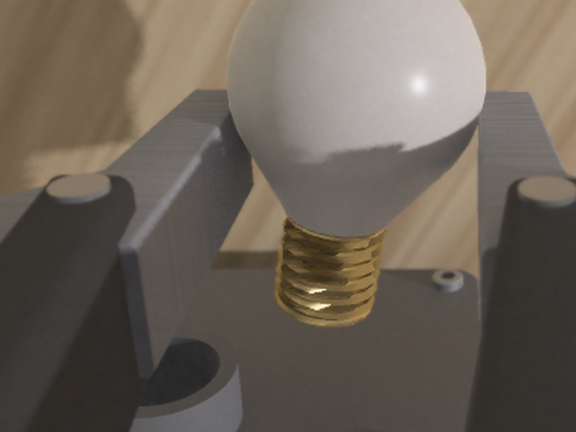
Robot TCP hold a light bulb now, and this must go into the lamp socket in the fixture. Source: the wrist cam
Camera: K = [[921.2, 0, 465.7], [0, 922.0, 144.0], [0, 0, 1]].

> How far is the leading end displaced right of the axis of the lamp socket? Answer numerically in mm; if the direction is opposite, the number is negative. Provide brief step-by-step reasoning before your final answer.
Leading end at (323, 301), lamp socket at (161, 370)
Gap along the axis ≈ 3.9 mm
Pushed straight in, it lands at (325, 329)
Its miss has a component of 167.1 px right
Scale that way ≈ 8.93 px/mm
Offset = 167.1 / 8.93 = 18.7 mm
Answer: 18.7
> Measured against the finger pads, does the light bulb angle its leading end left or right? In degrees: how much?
left, 11°
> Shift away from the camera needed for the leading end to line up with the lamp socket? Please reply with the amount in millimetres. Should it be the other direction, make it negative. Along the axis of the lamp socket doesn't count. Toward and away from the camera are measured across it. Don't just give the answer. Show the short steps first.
Leading end at (323, 301), lamp socket at (161, 370)
Gap along the axis ≈ 3.9 mm
Pushed straight in, it lands at (325, 329)
Its miss has a component of 16.4 px away from the camera
Scale that way ≈ 4.85 px/mm
Offset = 16.4 / 4.85 = 3.4 mm
Answer: -3.4
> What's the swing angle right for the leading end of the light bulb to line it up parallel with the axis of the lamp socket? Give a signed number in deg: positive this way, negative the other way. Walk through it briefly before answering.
Leading end at (323, 301)
30 mm back along its center line: (361, 61)
If it were straight, that would be at (308, 57)
The difference has a component of 50.5 px right
At about 9.4 px/mm, that's 50.5 / 9.4 = 5.4 mm
Its tail end leans asin(5.4 / 30) = 10° that way, so its leading end points left
Answer: 10
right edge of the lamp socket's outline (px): (220, 361)
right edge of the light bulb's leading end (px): (370, 302)
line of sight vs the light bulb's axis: 58°
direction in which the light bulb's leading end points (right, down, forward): [-0.19, 0.91, 0.36]
